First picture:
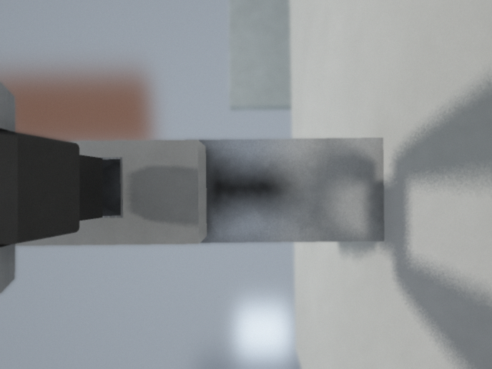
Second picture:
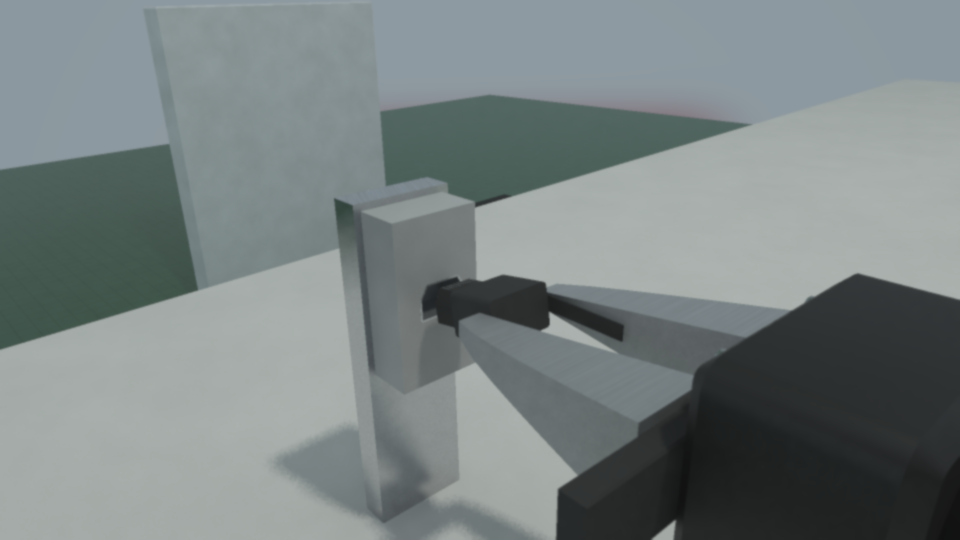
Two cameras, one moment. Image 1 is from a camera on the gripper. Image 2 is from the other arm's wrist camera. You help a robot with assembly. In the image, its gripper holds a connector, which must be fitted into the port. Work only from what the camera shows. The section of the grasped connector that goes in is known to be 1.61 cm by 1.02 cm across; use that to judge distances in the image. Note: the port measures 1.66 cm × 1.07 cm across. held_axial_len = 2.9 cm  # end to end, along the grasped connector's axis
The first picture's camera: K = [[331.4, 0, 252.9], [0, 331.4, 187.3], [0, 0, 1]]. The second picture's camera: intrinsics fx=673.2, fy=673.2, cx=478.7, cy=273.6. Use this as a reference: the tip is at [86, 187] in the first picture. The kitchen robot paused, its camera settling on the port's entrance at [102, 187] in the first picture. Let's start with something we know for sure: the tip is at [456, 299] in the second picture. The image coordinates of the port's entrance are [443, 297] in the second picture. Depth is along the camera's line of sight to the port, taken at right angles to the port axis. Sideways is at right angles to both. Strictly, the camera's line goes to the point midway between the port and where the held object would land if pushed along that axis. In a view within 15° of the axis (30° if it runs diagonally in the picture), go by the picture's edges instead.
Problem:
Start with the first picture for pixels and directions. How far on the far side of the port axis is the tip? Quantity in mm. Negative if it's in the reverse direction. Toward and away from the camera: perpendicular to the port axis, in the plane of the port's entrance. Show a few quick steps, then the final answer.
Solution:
The first picture: tip at [86, 187], port at [102, 187]
The second picture: tip at [456, 299], port at [443, 297]
Let g be the gap along the axis, d the offset away from the first picture's camera, and s the offset downward in the first picture
s ≈ 0.0 mm
In the first picture it looks 4.0 mm out along the axis: 0.41 g + 0.91 d = 4.0
In the second picture it looks 3.8 mm out along the axis: 0.68 g - 0.43 d - 0.59 s = 3.8
Solving: g = 6.5 mm, d = 1.5 mm
=> 1.5

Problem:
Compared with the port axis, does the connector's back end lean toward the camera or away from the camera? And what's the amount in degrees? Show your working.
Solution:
If it were straight, the connector would be seen about 27° from end-on
It's seen about 36° from end-on
Its back end leans 36 - 27 = 9° away from the camera, so its tip points toward the camera
=> away, 9°

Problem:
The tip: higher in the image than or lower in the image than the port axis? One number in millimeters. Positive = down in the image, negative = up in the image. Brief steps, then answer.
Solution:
Tip at [86, 187], port at [102, 187]
Gap along the axis ≈ 6.5 mm
Pushed straight in, it lands at [97, 187]
Its miss has a component of 0.2 px down in the image
Scale that way ≈ 3.41 px/mm
Offset = 0.2 / 3.41 = 0.1 mm
=> 0.1
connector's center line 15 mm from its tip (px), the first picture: [43, 187]
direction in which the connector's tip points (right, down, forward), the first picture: [0.16, 0.00, 0.99]
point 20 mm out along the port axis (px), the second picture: [485, 317]
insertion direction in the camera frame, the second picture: [-0.65, -0.27, 0.70]
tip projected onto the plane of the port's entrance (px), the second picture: [443, 292]
